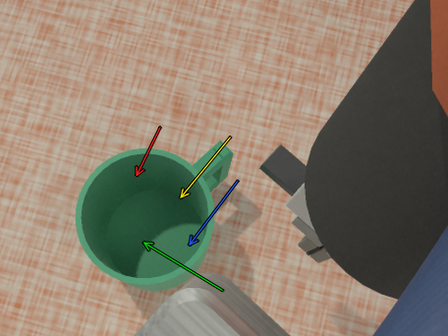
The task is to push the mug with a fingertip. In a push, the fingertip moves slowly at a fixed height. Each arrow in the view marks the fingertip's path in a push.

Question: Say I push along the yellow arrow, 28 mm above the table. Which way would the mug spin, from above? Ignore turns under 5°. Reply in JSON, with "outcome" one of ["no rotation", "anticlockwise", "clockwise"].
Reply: {"outcome": "no rotation"}
